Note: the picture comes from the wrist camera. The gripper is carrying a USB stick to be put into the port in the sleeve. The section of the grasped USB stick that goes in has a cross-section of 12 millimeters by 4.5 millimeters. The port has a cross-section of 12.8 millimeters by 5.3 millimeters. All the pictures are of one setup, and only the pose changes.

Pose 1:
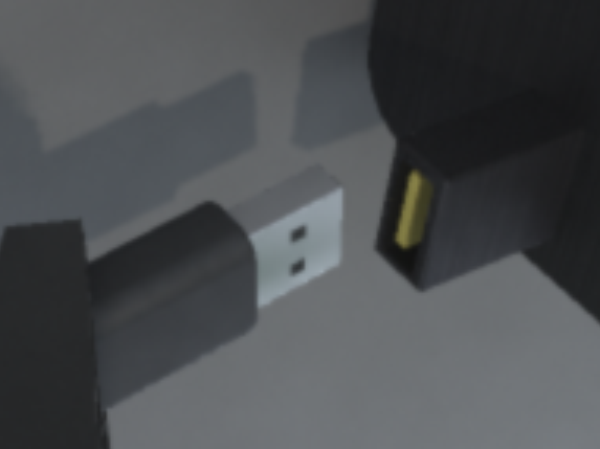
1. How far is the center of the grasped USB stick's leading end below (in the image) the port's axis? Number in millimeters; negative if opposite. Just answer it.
-3
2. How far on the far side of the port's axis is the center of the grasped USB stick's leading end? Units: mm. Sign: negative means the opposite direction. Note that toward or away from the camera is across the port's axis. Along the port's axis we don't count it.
3
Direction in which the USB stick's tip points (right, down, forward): [0.86, -0.44, 0.24]

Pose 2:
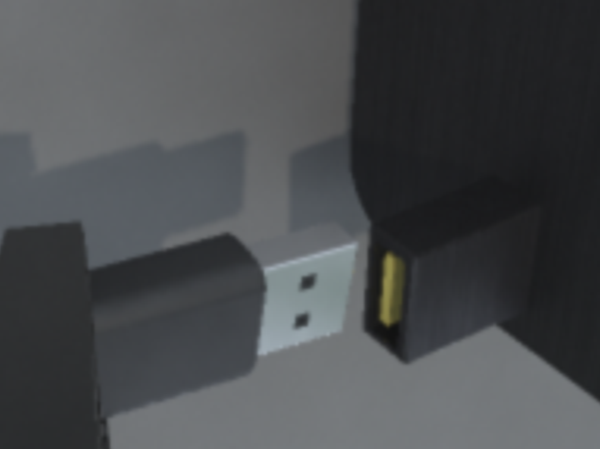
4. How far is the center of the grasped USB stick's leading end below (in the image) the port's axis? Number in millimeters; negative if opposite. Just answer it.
-4
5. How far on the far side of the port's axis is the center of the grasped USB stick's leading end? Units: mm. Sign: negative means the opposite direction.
-10
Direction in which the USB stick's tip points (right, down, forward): [0.92, -0.24, 0.32]

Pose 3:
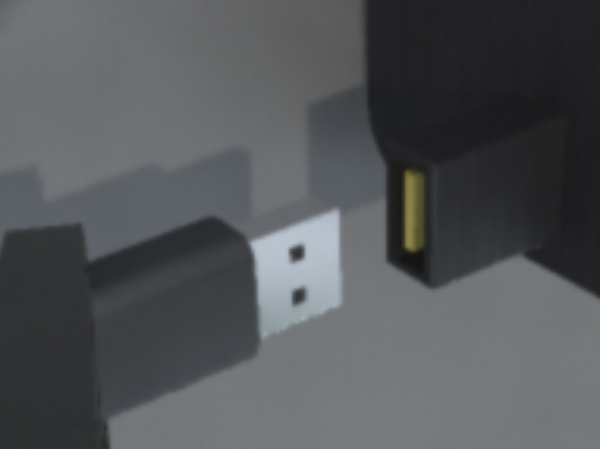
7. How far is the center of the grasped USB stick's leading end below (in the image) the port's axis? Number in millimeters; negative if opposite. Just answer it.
0
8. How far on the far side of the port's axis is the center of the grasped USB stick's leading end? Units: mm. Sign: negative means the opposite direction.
0
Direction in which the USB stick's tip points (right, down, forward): [0.88, -0.33, 0.35]

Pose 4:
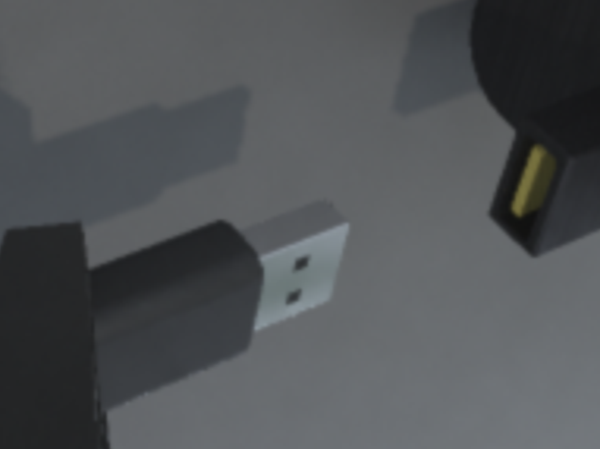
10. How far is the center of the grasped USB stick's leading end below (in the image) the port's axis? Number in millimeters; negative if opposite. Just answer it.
-2
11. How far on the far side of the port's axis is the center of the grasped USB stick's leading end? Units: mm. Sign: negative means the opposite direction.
2
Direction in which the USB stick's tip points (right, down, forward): [0.88, -0.33, 0.35]

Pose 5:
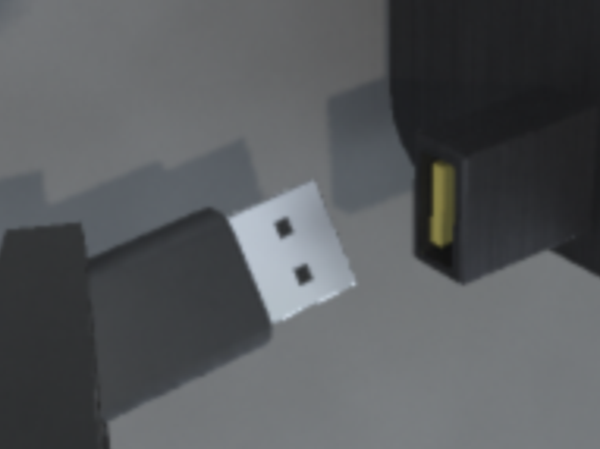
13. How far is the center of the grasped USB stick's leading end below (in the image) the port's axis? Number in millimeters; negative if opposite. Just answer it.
-2
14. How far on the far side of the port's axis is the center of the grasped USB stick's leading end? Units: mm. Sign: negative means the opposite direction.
3
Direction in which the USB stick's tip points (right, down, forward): [0.87, -0.38, 0.33]

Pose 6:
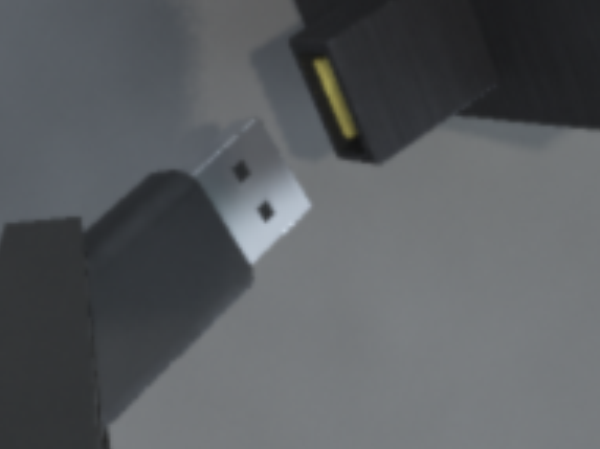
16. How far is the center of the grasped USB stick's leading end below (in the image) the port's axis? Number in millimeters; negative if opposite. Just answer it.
2
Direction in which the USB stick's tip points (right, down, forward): [0.68, -0.60, 0.42]

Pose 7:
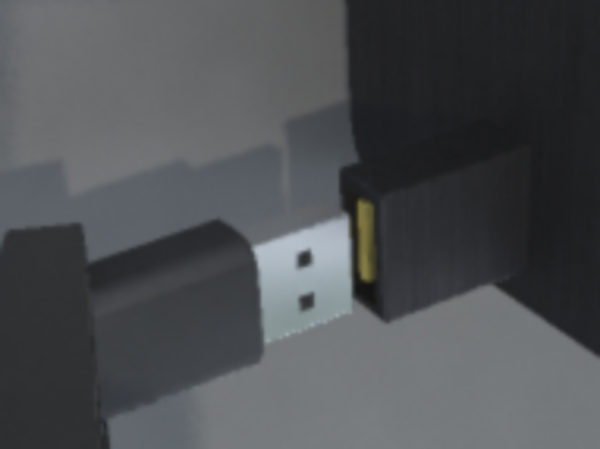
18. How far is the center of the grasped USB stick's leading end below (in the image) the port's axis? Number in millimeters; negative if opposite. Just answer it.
0
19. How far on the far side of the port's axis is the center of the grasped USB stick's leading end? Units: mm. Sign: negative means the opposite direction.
0
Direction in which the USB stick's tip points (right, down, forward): [0.91, -0.31, 0.27]

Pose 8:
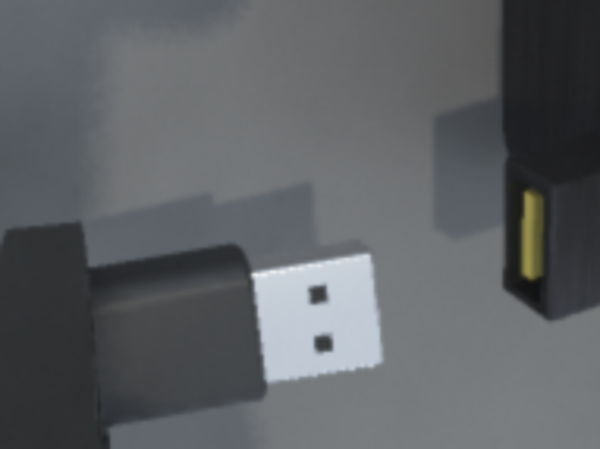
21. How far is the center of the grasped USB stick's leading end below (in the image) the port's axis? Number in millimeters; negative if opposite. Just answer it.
1
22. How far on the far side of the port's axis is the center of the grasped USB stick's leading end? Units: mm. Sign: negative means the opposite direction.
1
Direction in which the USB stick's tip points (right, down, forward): [0.99, -0.17, -0.01]
